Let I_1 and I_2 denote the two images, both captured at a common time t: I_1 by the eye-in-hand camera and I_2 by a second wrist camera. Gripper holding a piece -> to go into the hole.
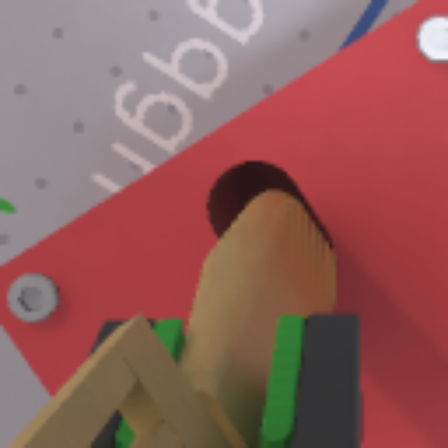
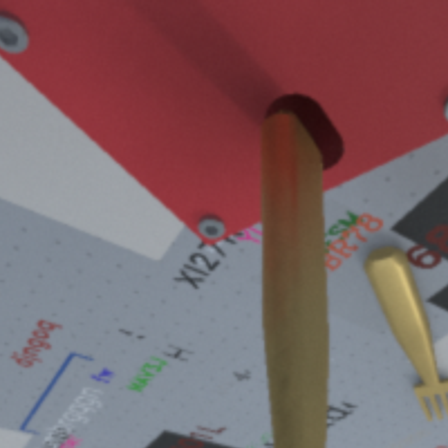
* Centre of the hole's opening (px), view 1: (271, 232)
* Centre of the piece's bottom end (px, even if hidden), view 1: (293, 242)
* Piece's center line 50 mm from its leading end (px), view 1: (261, 314)
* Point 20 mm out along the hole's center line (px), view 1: (258, 253)
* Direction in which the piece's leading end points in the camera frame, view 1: [-0.11, -0.07, 0.99]
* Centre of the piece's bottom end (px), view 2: (291, 129)
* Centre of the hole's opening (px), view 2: (305, 135)
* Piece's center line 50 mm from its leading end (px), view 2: (297, 352)
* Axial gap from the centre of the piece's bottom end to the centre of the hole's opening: 0.000 m
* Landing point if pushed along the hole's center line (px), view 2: (291, 129)
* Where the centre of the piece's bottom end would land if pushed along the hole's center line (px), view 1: (293, 242)

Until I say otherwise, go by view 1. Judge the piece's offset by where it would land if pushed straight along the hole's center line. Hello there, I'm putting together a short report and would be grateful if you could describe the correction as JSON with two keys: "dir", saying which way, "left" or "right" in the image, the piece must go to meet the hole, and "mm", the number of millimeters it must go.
{"dir": "left", "mm": 3}

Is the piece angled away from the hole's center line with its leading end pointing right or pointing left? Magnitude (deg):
0°

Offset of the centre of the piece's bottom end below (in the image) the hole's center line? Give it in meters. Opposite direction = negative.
0.001

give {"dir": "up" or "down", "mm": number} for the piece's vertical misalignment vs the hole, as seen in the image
{"dir": "down", "mm": 1}

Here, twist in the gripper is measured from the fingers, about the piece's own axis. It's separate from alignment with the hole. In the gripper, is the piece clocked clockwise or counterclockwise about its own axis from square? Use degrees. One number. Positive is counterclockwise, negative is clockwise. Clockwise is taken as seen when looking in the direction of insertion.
32

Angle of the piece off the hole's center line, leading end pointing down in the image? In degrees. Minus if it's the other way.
0

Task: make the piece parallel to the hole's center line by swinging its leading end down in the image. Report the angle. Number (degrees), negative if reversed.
0
